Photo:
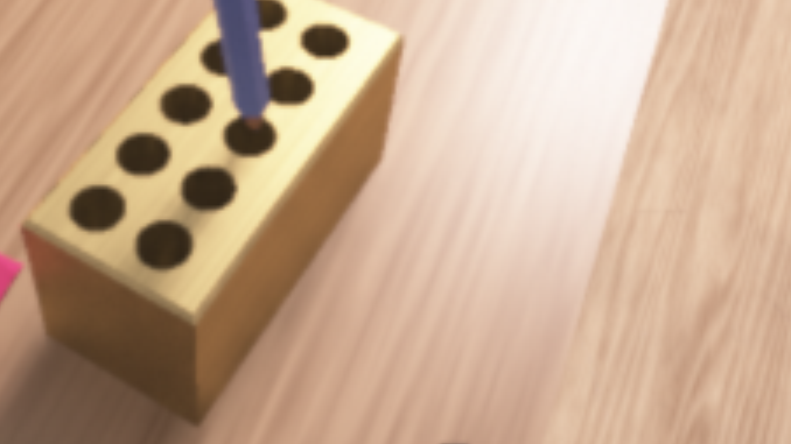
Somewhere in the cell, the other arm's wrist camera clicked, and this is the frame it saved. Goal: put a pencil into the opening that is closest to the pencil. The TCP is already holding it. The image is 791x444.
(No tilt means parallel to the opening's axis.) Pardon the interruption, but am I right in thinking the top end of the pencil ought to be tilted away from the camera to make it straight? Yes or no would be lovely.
Yes

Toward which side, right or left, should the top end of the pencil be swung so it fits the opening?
right

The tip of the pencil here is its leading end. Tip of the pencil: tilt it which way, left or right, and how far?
6° to the left

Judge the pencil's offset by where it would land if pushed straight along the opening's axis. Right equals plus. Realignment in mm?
-1.4 mm
